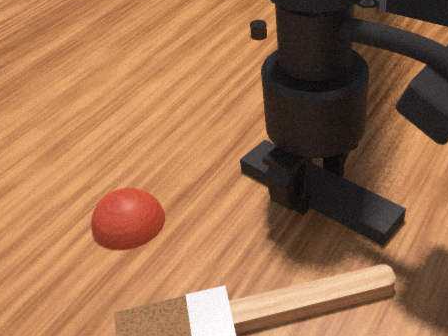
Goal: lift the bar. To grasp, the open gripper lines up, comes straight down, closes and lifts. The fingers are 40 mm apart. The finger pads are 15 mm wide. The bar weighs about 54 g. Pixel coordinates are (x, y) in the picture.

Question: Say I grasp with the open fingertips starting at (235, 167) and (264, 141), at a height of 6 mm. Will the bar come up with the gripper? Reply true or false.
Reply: true
